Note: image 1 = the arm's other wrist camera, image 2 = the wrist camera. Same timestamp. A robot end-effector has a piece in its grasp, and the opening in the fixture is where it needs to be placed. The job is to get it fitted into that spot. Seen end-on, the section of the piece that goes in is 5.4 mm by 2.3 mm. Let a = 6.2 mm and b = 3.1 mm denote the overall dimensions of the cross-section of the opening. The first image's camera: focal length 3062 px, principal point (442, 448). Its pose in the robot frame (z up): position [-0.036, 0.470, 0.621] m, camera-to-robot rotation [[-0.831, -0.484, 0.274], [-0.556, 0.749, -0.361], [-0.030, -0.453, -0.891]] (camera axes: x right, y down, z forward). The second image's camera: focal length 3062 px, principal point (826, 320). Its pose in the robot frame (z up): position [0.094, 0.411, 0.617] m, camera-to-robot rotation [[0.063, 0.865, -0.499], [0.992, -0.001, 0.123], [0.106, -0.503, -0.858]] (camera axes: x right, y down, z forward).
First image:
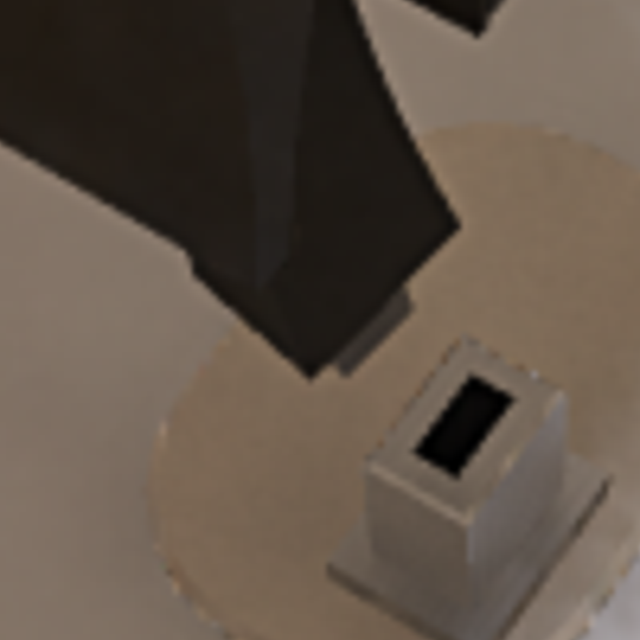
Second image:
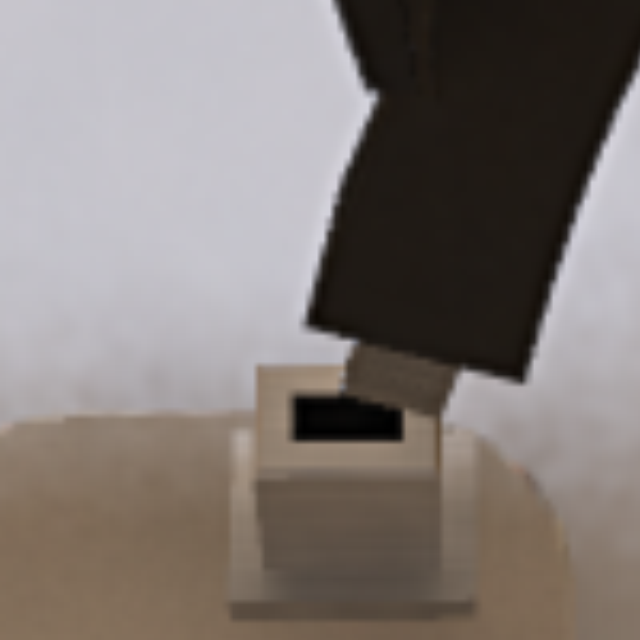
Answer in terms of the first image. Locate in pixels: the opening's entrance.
(463, 425)

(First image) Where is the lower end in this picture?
(365, 331)

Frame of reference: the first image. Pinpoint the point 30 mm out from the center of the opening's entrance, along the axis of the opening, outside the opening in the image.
(449, 140)

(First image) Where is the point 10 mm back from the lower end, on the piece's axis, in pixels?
(332, 261)

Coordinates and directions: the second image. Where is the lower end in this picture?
(394, 388)

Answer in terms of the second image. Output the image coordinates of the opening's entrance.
(348, 416)

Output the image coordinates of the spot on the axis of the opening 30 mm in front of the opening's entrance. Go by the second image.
(330, 114)

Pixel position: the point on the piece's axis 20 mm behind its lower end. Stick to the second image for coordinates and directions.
(464, 190)

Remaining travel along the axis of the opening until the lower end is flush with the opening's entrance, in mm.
11 mm

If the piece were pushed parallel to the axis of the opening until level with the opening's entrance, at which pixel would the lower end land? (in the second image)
(397, 484)

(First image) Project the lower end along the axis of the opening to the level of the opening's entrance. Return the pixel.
(375, 425)

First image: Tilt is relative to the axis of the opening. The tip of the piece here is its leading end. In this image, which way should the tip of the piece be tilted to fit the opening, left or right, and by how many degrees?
Left, 7 degrees

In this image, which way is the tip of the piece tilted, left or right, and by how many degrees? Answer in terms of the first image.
Right, 7 degrees

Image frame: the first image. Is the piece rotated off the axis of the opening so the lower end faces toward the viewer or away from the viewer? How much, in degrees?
Away, 7 deg

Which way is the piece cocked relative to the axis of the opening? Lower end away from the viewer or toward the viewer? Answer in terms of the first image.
Away

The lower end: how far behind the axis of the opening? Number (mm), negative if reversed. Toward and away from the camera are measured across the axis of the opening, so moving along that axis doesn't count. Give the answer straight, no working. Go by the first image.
0

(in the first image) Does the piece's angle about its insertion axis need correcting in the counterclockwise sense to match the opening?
Yes.

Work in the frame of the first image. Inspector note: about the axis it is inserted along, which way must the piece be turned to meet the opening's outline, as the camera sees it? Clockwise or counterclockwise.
counterclockwise

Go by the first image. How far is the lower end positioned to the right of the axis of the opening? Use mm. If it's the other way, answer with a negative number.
-5

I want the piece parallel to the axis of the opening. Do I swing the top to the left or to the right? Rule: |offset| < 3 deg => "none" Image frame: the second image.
Left
